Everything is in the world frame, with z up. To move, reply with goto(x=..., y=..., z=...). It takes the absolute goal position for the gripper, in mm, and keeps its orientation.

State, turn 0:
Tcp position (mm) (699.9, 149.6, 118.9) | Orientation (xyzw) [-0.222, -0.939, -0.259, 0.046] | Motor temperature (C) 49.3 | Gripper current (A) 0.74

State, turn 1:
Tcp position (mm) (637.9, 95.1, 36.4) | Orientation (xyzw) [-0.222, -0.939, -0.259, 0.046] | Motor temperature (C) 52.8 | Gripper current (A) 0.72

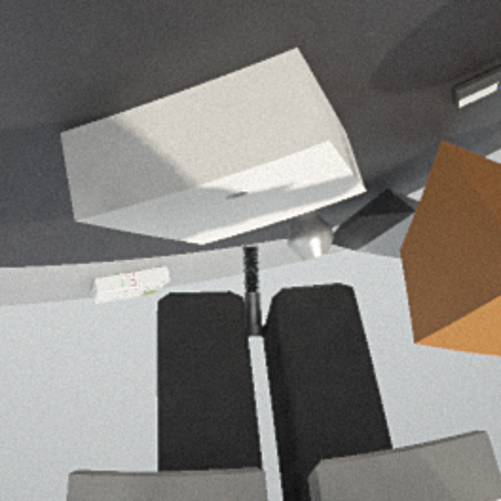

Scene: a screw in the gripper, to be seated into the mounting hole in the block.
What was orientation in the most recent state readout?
[-0.222, -0.939, -0.259, 0.046]

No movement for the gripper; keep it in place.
goto(x=637.9, y=95.1, z=36.4)
